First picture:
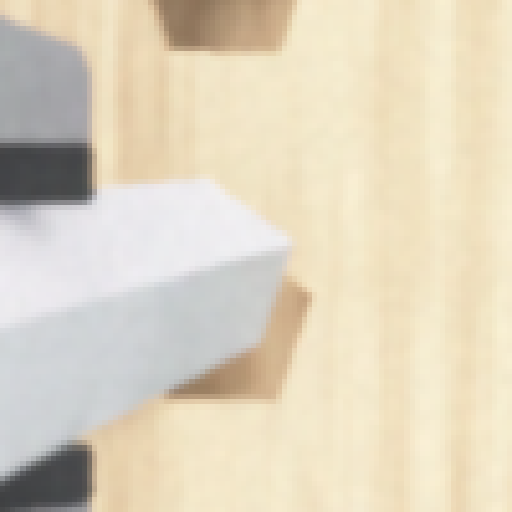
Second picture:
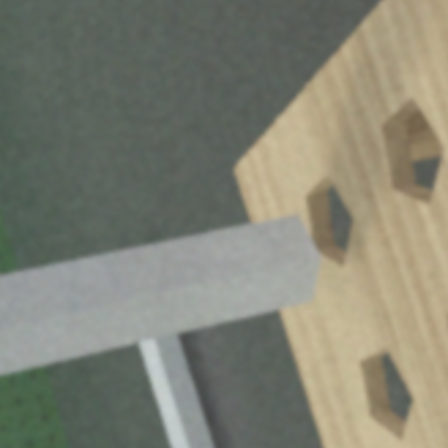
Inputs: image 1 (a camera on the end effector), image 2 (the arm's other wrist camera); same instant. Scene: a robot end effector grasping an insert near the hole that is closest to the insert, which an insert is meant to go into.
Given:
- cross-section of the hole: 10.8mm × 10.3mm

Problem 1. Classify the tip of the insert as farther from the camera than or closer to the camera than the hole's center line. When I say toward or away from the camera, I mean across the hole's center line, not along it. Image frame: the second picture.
Closer

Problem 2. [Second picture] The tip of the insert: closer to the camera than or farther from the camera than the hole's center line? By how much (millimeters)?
Closer, 0.9 mm

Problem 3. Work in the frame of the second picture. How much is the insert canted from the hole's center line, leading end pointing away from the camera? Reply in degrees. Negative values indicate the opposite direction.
0

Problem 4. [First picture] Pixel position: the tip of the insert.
x=206, y=269

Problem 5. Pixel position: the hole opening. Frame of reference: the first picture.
x=221, y=324

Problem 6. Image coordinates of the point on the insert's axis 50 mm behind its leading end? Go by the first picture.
x=30, y=320

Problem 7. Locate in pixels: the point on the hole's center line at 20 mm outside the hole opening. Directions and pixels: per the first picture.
x=168, y=346

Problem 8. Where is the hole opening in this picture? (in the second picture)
x=328, y=221

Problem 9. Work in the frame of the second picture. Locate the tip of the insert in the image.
x=299, y=257

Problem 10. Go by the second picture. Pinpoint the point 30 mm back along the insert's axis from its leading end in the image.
x=46, y=313

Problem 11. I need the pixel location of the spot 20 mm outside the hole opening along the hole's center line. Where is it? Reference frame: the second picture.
x=169, y=255

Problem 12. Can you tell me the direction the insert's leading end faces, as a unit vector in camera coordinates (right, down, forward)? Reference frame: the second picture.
[0.92, -0.22, 0.33]

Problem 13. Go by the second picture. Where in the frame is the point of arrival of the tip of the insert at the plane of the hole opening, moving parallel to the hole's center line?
x=338, y=249

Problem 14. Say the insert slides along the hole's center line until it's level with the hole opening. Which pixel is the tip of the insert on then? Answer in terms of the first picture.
x=219, y=266
